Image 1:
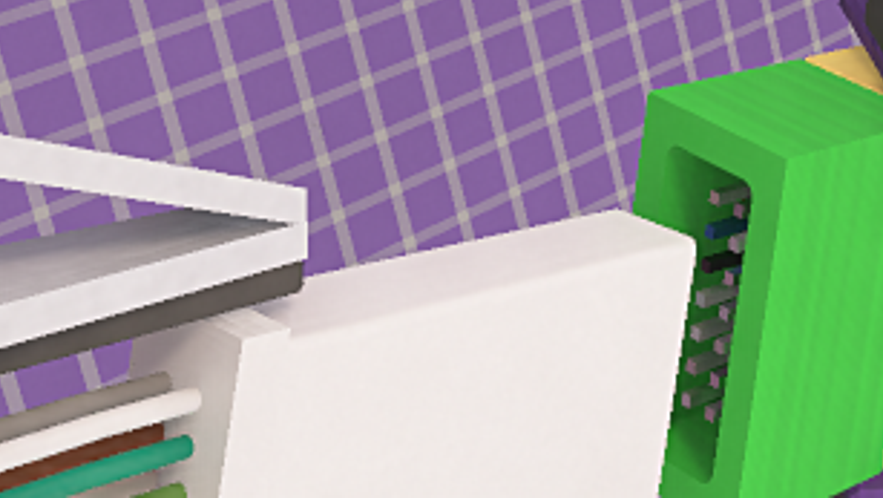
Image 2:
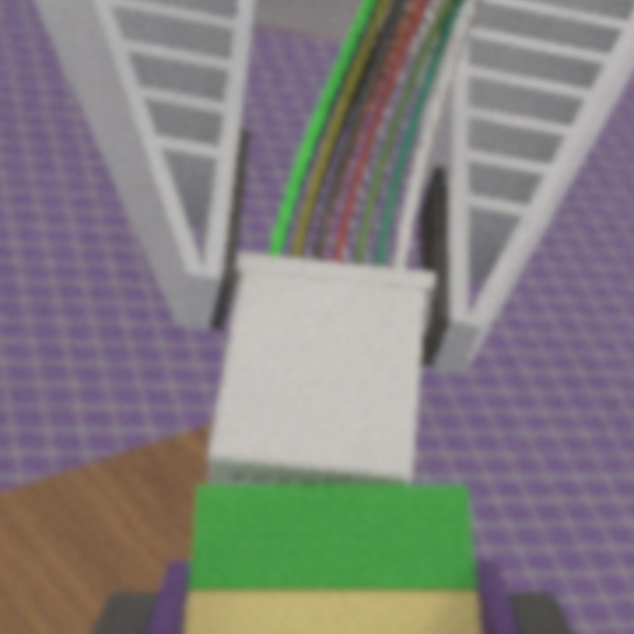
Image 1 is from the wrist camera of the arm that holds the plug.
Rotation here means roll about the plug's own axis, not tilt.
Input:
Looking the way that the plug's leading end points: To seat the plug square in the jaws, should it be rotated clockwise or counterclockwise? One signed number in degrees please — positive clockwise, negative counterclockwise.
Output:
-9
